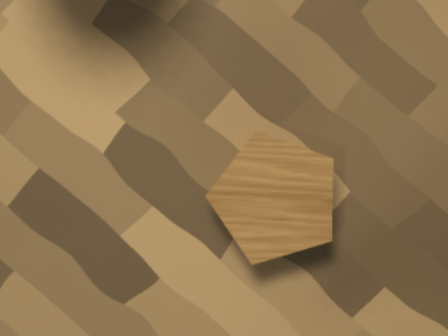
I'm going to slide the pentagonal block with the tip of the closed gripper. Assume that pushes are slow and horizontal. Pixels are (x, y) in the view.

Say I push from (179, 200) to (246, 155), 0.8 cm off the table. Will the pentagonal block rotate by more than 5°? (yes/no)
yes
